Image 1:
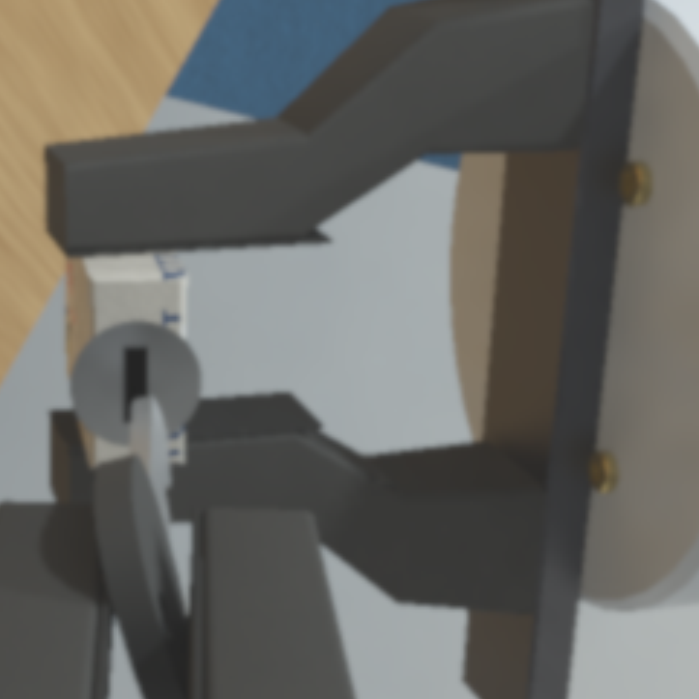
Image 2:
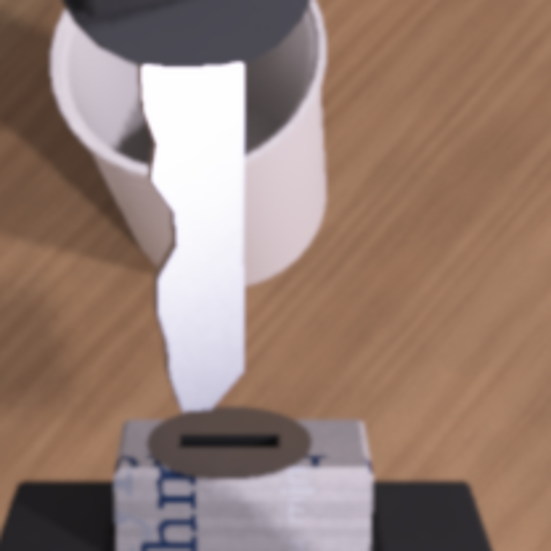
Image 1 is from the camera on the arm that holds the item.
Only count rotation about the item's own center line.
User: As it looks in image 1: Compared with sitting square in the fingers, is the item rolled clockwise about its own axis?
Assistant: No
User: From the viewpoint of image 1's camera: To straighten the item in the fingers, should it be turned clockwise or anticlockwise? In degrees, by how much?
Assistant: Clockwise, 17°
